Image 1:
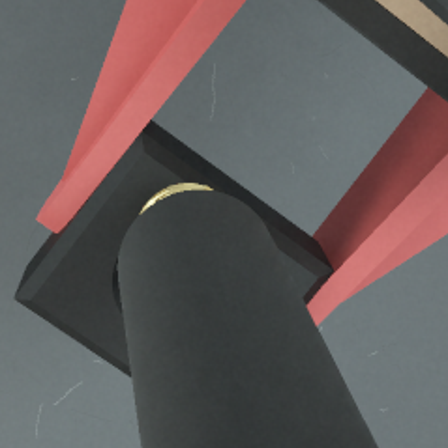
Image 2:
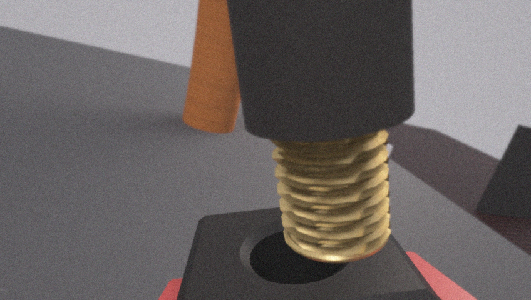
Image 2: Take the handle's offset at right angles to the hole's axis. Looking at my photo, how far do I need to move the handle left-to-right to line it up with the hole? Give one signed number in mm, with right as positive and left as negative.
-6.7 mm

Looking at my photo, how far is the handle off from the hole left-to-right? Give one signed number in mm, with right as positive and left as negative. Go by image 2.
+6.7 mm

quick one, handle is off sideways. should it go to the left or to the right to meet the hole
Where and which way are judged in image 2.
to the left

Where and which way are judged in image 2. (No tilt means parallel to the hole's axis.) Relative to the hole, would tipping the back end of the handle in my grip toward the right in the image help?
Yes

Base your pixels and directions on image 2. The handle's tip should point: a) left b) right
a

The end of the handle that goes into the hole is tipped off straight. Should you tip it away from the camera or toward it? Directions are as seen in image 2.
toward

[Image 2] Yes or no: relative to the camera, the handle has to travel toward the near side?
No

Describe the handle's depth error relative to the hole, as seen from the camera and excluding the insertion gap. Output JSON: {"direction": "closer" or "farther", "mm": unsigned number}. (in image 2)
{"direction": "closer", "mm": 8.8}

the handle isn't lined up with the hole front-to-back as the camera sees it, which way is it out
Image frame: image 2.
forward, toward the camera
